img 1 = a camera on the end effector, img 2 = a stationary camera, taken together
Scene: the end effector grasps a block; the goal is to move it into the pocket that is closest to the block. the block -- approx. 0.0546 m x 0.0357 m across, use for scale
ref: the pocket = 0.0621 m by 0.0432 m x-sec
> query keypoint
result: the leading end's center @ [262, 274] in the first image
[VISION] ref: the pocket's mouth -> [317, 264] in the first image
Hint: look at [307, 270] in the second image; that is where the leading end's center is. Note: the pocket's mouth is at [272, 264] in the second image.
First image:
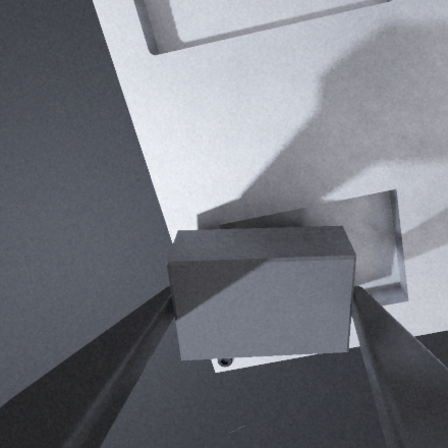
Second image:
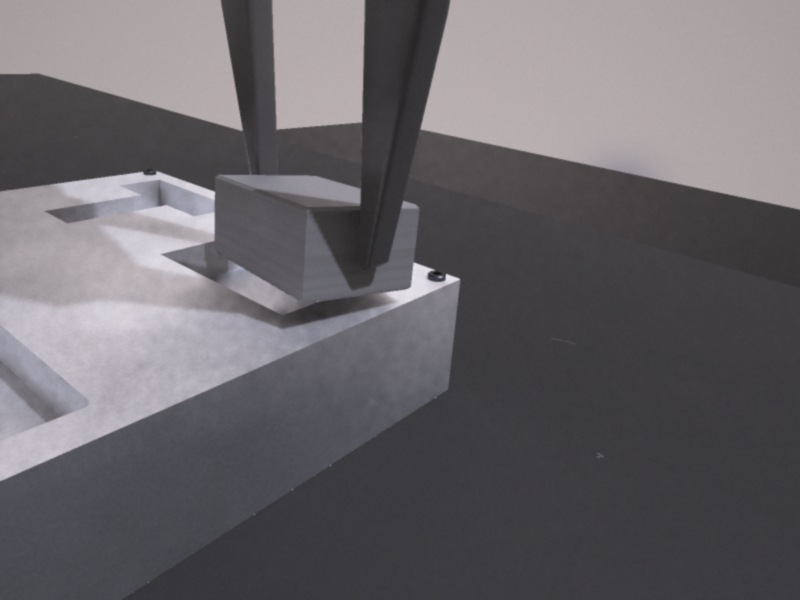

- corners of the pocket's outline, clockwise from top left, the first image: [218, 225], [396, 188], [408, 301], [248, 331]
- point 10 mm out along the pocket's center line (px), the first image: [319, 275]
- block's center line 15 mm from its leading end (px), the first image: [264, 295]
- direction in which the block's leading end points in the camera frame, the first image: [-0.09, -0.49, 0.87]
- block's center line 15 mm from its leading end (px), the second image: [310, 221]
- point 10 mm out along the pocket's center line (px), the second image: [271, 235]
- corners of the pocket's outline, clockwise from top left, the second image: [159, 254], [264, 228], [387, 275], [282, 315]
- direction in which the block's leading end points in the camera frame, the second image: [-0.10, 0.95, 0.30]
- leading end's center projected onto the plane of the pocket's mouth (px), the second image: [307, 284]
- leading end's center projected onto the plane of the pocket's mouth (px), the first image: [263, 269]
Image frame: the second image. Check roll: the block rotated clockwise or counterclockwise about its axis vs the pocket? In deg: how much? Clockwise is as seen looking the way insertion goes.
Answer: 11.4 degrees clockwise
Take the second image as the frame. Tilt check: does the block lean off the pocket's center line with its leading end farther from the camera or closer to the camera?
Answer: closer
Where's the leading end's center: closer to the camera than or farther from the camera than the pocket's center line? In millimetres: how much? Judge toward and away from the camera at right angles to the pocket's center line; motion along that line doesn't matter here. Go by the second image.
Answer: 16 mm closer
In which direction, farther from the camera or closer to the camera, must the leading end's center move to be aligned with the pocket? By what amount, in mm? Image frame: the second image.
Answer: 16 mm farther
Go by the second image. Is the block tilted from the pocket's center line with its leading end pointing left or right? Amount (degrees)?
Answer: 3.2 degrees left
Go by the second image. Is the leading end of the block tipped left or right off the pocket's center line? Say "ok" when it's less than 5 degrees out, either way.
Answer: ok
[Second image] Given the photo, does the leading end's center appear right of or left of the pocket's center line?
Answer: right
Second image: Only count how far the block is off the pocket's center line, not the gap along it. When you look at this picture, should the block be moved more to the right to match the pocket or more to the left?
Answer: left
